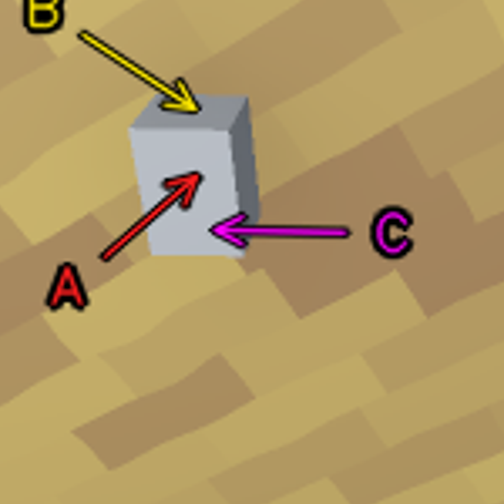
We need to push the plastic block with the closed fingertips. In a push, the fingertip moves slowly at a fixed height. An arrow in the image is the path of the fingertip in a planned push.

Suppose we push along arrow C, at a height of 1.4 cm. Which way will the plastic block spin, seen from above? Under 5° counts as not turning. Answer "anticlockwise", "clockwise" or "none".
clockwise
